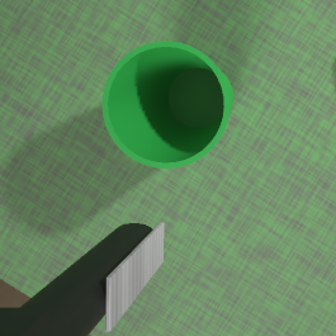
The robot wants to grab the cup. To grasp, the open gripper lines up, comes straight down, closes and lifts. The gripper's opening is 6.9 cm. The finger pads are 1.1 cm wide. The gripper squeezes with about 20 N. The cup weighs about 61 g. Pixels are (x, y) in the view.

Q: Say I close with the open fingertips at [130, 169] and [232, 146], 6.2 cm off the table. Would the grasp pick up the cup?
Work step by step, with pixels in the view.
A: Way in: clear.
The fingers overlap it by 2.3 cm from their tips.
They meet a corner or a slope.
That's too steep for friction to hold.
Answer: No
